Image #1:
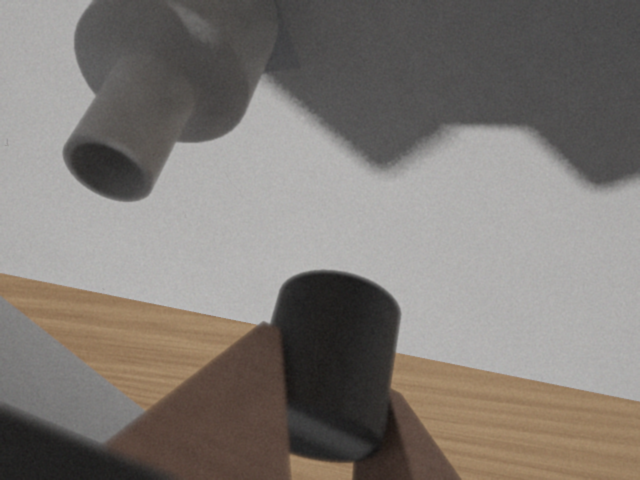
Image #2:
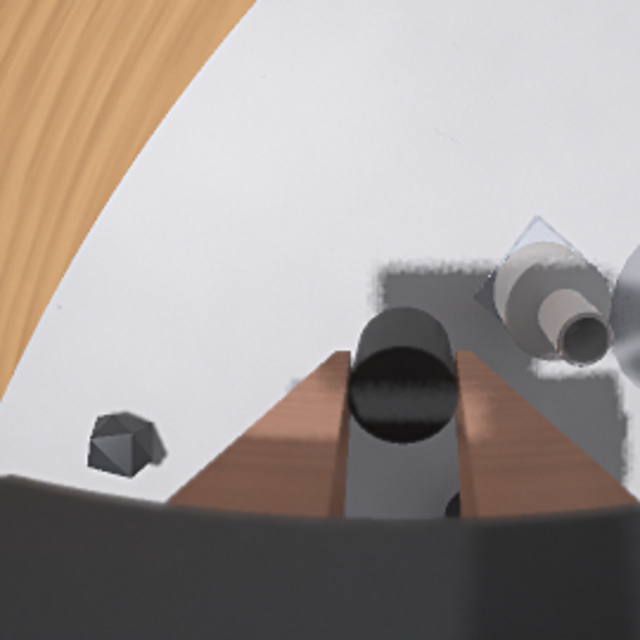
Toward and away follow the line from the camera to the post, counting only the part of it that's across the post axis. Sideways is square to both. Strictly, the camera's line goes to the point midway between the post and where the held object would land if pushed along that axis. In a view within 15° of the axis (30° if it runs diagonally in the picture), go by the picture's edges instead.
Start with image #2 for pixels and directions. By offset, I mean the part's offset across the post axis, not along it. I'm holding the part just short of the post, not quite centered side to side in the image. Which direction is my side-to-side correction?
Rightward.
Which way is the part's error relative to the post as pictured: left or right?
Left
